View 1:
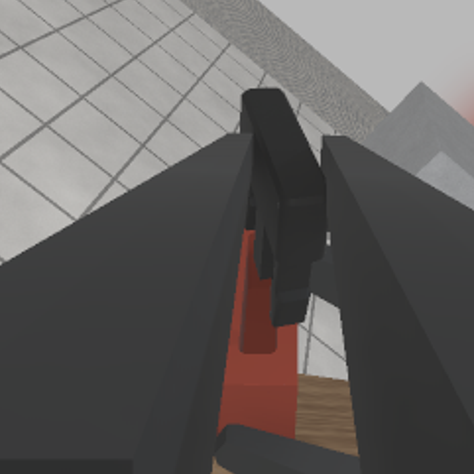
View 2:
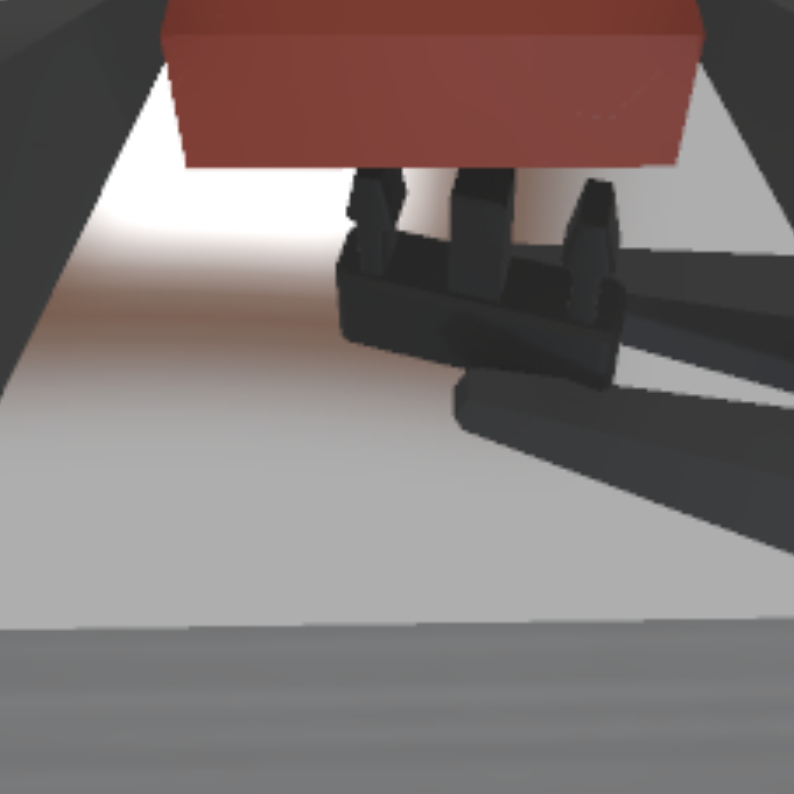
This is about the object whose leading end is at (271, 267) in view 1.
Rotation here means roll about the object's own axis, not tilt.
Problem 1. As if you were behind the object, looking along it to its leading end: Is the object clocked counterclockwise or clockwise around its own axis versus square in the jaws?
counterclockwise
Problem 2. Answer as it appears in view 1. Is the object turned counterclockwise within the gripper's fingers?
yes
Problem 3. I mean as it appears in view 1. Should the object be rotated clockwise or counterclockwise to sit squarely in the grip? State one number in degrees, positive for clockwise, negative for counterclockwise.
15
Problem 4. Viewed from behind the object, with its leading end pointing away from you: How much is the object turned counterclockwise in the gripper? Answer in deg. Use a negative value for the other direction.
15
